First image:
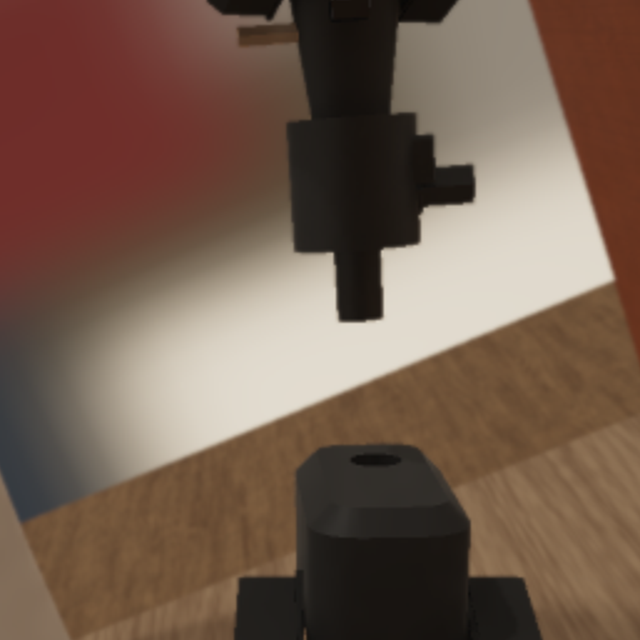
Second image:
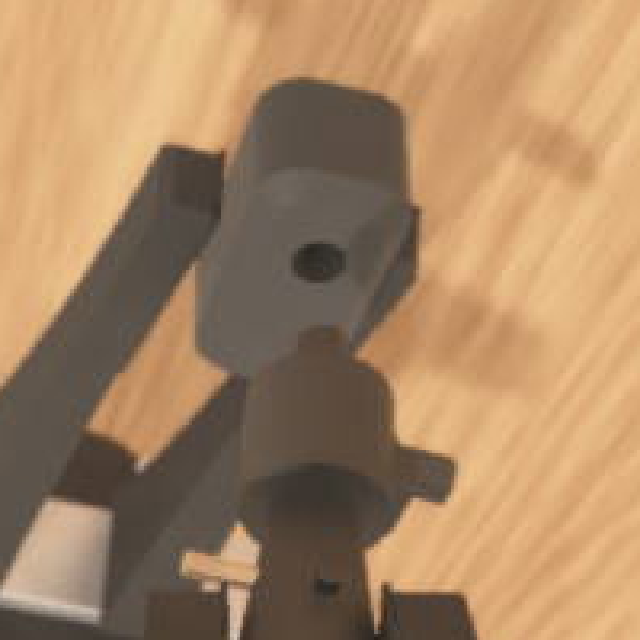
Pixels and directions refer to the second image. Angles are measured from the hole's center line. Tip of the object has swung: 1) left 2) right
2

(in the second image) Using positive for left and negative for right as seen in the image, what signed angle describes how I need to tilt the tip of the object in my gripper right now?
2°

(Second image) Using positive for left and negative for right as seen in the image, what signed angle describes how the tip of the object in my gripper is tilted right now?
-2°

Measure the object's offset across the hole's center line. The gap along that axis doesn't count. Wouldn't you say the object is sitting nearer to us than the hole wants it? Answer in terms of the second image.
Yes

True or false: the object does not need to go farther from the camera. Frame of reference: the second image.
False

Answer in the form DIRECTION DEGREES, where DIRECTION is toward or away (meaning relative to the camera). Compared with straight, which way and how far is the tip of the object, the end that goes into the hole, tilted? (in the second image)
away 3

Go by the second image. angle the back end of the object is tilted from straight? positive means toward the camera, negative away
+3°

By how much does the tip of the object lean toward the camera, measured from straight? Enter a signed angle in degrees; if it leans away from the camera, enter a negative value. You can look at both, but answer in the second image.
-3°
